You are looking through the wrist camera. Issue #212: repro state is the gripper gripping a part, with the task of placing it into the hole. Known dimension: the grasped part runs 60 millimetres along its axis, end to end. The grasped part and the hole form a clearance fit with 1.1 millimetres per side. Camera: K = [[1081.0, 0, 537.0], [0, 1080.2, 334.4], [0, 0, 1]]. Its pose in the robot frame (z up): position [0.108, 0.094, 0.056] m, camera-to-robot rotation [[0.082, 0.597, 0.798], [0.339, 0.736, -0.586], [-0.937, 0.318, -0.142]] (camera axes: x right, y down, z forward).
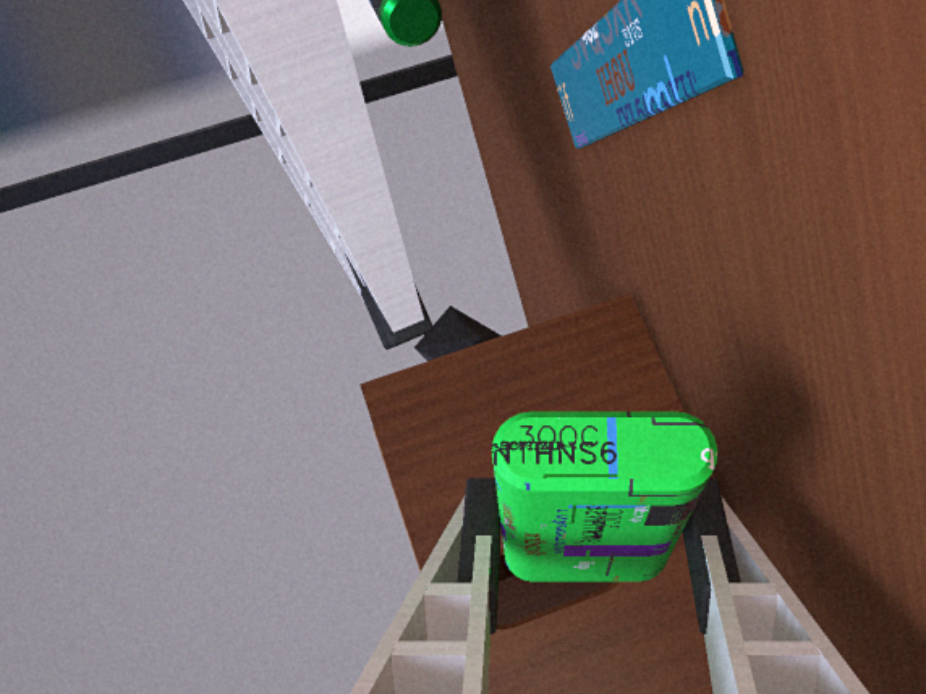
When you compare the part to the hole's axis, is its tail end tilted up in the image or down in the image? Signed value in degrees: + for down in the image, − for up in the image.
0.0
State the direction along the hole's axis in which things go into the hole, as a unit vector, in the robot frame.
[0.97, -0.23, 0.00]
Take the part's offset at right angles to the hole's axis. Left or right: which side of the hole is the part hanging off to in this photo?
right
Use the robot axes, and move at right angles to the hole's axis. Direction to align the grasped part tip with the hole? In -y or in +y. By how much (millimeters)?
2 mm -y
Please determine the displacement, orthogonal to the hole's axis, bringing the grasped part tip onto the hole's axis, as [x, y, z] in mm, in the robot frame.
[-0.5, -2.1, 6.4]
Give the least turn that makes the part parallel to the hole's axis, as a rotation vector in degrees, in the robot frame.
[0, 0, 0]
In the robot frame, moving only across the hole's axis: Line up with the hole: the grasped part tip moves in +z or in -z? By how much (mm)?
6 mm +z
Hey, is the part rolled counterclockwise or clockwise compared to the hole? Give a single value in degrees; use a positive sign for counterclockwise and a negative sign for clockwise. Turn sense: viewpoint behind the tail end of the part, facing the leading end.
-20.4
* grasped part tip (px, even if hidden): [585, 553]
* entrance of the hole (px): [546, 572]
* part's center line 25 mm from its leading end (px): [592, 517]
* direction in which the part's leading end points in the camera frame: [0.00, 0.41, 0.91]
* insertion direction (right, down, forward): [0.00, 0.41, 0.91]
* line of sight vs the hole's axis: 11.7°
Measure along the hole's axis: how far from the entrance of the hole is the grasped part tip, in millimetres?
Hard to tell from nearly end-on: about 1 to 23 mm. A side view would settle it.
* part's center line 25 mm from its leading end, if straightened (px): [592, 517]
